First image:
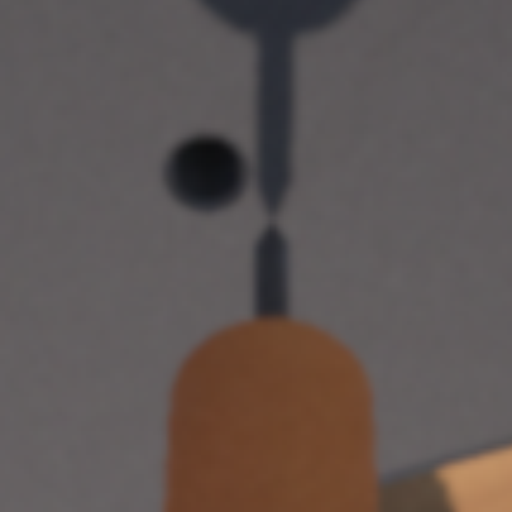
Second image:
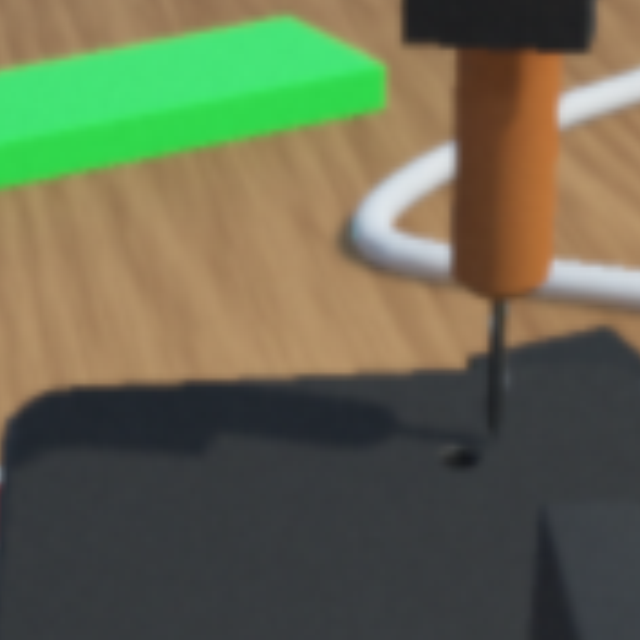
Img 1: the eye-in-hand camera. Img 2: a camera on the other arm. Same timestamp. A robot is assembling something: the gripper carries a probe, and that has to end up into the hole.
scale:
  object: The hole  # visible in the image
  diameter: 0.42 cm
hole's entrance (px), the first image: (206, 172)
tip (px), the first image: (271, 224)
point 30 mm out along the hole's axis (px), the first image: (196, 433)
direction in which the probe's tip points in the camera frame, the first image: [0.01, -0.59, 0.81]
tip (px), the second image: (494, 440)
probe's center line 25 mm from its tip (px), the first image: (271, 440)
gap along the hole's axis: 0.3 mm
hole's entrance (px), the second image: (459, 456)
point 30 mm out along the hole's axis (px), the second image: (465, 216)
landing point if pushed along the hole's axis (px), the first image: (271, 221)
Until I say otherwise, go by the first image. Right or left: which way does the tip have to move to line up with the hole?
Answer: left
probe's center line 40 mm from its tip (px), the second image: (506, 113)
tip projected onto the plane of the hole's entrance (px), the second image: (494, 443)
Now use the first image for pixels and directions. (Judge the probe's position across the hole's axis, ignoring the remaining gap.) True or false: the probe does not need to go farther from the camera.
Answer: True
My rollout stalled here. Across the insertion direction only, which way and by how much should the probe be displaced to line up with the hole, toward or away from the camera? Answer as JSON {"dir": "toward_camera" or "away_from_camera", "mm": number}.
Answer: {"dir": "toward_camera", "mm": 3.1}
